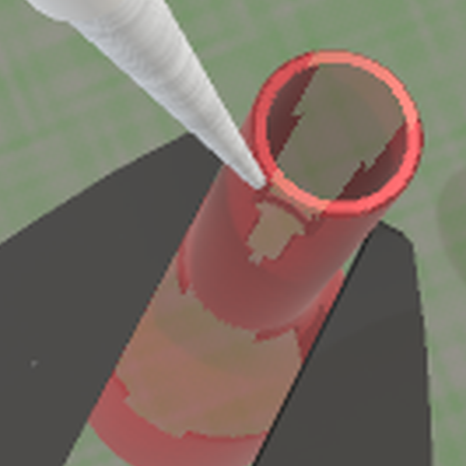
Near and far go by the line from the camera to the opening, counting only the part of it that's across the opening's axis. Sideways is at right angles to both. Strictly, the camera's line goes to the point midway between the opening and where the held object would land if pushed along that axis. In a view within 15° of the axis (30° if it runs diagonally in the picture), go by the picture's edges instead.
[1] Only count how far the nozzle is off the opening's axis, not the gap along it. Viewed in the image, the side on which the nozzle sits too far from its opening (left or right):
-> Left
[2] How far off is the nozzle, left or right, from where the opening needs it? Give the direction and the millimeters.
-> 3.4 mm left
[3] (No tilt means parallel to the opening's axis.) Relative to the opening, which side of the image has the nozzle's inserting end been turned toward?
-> Right
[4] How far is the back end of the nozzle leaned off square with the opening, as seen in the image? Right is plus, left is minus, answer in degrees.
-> -16°
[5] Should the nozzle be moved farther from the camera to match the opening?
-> Yes
